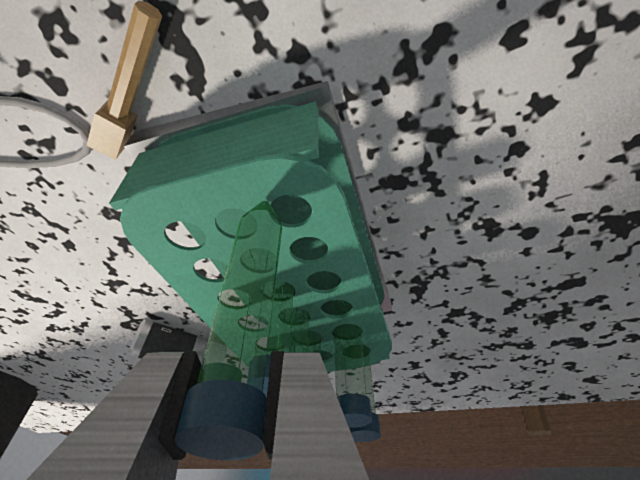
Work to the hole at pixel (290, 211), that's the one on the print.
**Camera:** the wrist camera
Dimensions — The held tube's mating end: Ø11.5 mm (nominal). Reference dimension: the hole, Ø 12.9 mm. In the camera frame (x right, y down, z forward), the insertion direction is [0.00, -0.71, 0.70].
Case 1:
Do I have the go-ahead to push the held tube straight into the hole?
No. Tilt the held tube's rear end 4° away from the camera, pivoting on its tip. Shift the held tube 0.0076 m right and 0.0028 m away from the camera. Then push it straight in.

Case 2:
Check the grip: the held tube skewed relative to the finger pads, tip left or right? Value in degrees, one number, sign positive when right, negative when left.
0
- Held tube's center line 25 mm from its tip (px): (253,266)
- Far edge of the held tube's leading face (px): (264,208)
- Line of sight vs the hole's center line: 41°
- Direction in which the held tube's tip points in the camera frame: [0.00, -0.65, 0.76]
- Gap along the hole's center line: 0.0015 m
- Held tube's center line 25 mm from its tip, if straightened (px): (254,272)
